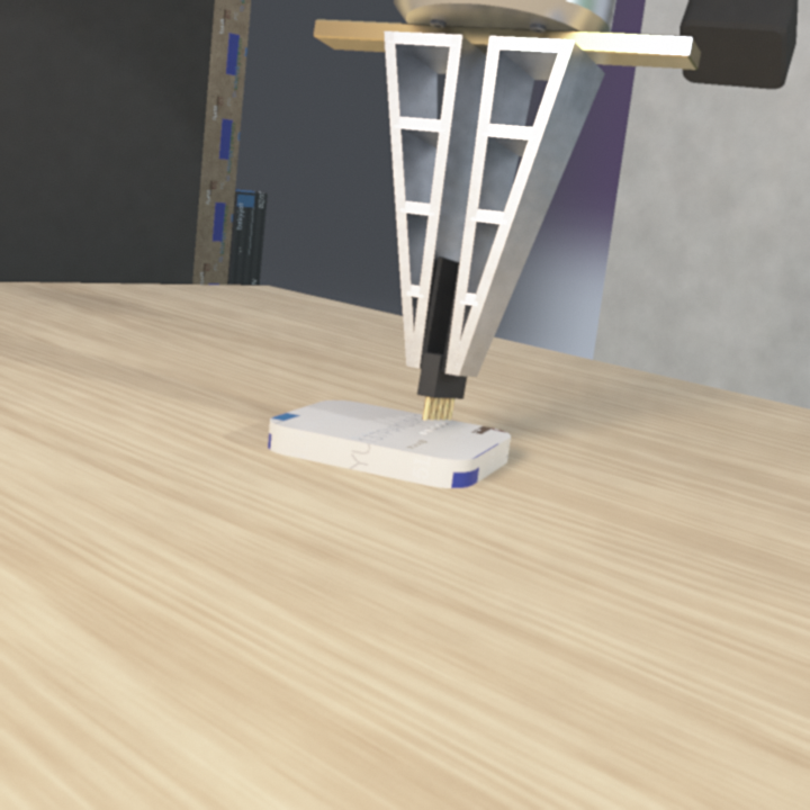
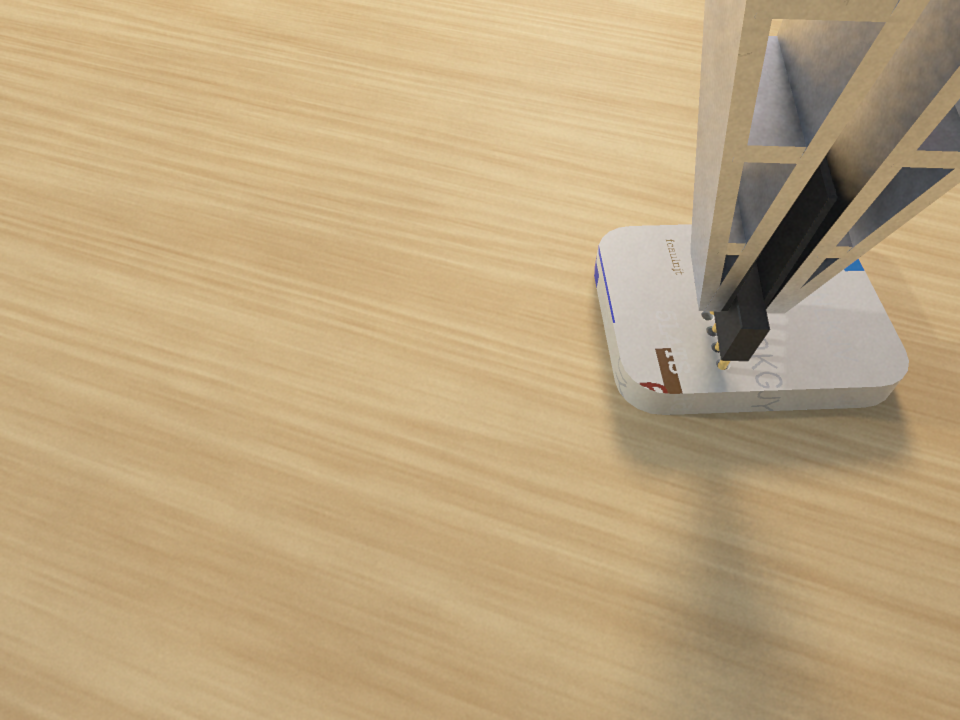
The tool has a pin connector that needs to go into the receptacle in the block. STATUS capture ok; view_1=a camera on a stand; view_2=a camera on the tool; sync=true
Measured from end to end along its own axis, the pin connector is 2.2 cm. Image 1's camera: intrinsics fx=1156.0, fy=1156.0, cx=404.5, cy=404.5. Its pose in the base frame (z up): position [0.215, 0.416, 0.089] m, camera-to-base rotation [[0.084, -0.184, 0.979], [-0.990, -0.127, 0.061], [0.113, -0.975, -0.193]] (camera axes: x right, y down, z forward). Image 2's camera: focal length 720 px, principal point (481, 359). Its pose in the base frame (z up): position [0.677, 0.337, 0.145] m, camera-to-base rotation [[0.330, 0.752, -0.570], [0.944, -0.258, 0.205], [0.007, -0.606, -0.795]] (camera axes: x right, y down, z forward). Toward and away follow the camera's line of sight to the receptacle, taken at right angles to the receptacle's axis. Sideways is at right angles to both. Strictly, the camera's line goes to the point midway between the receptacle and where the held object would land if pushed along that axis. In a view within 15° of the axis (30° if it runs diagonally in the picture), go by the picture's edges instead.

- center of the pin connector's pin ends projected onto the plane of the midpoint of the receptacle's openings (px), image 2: (713, 336)
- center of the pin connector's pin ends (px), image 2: (716, 329)
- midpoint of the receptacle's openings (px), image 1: (433, 428)
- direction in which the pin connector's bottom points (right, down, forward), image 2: [-0.01, 0.49, 0.87]
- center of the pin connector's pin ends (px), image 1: (436, 419)
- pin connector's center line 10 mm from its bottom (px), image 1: (441, 390)
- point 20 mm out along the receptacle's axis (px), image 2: (736, 274)
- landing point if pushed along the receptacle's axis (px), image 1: (436, 427)
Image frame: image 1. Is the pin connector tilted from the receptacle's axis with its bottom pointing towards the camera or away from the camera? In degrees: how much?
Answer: 8 deg towards
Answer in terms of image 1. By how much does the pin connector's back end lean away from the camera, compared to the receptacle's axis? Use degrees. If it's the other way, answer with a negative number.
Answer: 8
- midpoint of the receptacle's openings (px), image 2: (712, 331)
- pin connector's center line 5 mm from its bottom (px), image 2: (722, 318)
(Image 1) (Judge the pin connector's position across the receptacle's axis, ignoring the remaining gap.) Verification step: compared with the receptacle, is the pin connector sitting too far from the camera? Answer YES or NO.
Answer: YES
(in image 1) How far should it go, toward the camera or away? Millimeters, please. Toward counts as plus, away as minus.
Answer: +1 mm
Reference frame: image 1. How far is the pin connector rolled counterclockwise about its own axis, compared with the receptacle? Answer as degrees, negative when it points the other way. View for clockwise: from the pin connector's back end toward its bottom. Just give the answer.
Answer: -4
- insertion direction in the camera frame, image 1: [-0.11, 0.97, 0.19]
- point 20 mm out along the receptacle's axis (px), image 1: (440, 369)
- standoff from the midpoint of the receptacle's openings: 3 mm
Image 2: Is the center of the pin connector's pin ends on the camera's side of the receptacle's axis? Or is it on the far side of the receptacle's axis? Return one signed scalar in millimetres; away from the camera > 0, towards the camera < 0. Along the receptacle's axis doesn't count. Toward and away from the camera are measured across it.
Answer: -1
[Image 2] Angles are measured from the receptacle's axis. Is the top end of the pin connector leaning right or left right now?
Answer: Right
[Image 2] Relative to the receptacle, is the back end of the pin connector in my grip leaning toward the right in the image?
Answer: Yes
